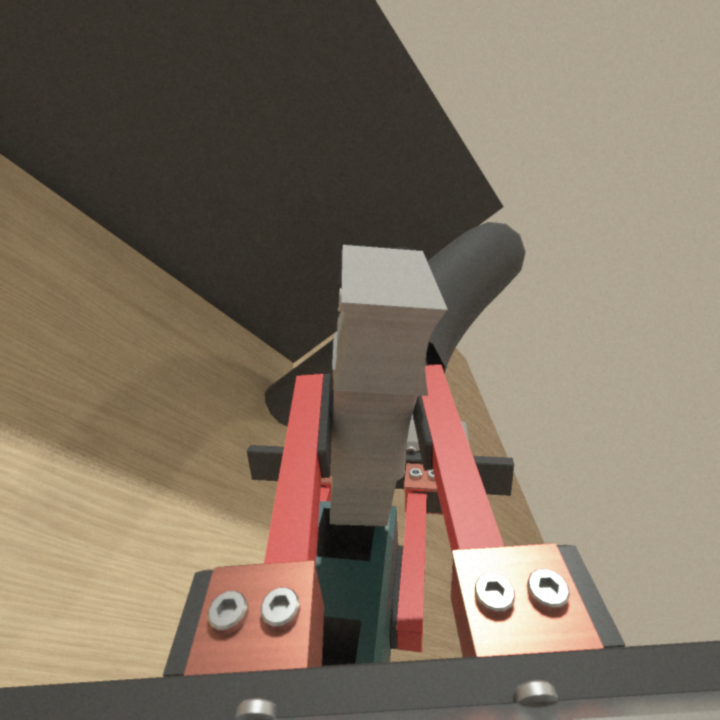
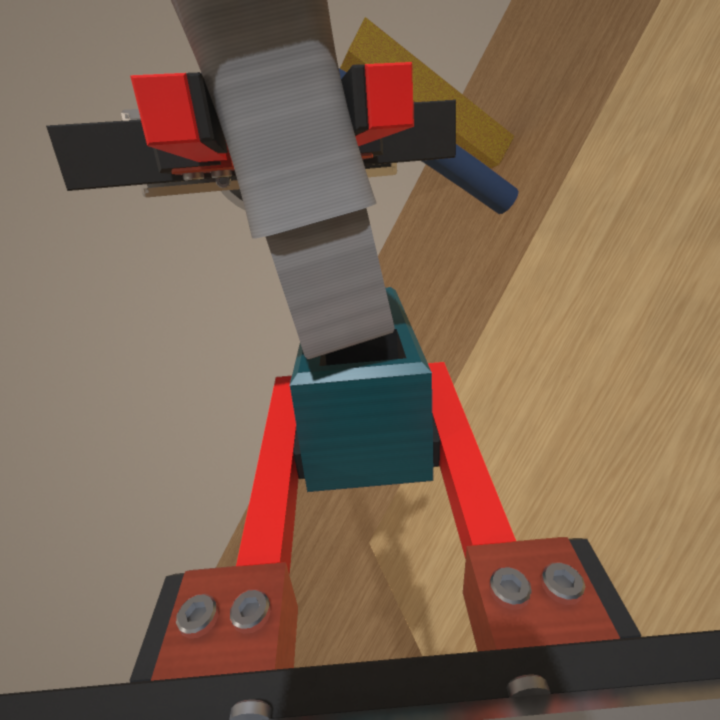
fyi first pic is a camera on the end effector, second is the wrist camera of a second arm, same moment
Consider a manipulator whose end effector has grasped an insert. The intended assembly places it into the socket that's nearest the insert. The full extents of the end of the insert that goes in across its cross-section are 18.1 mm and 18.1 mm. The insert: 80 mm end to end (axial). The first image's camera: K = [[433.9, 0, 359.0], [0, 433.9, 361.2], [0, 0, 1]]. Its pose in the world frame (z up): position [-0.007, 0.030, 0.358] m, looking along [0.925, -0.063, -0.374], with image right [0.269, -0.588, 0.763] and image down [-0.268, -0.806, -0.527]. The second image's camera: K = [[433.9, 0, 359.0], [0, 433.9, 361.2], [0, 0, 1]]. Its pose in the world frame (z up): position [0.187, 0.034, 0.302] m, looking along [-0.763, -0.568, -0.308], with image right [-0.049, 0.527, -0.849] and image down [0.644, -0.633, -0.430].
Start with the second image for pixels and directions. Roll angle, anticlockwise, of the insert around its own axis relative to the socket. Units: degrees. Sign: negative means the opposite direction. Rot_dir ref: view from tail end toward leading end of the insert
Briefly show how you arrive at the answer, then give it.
Across its leading end, its midline runs from [304, 345] to [381, 321]
Matched to the socket, that would run from [304, 342] to [383, 323]
So it's rolled about 10° anticlockwise
So: 10
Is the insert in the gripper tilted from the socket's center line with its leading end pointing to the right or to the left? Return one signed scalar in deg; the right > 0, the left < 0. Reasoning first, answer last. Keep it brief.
Leading end at [343, 333]
50 mm back along its center line: [265, 59]
If it were straight, that would be at [314, 49]
The difference has a component of 50.2 px to the left
At about 6.04 px/mm, that's 50.2 / 6.04 = 8.3 mm
Its tail end leans asin(8.3 / 50) = 10° that way, so its leading end points to the right
So: 10
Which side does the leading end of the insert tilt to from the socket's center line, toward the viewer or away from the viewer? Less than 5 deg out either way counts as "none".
none
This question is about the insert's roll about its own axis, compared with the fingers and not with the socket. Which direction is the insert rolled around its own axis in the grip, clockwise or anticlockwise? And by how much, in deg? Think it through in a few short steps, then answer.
Across its leading end, its midline runs from [304, 345] to [381, 321]
Square in the fingers, that would run from [304, 345] to [381, 320]
So it's rolled about 0°
So: 0 deg
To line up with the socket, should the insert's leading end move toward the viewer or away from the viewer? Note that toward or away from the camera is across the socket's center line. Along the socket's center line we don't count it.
away
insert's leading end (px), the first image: [358, 502]
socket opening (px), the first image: [345, 532]
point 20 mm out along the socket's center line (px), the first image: [339, 489]
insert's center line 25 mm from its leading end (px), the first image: [365, 447]
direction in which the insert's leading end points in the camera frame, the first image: [-0.09, 0.83, 0.55]
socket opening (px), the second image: [361, 345]
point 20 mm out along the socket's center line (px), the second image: [353, 259]
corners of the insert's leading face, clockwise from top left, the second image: [301, 333], [372, 311], [392, 332], [308, 359]
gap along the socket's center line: 6.3 mm
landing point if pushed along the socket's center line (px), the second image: [346, 359]
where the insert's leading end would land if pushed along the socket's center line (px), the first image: [359, 515]
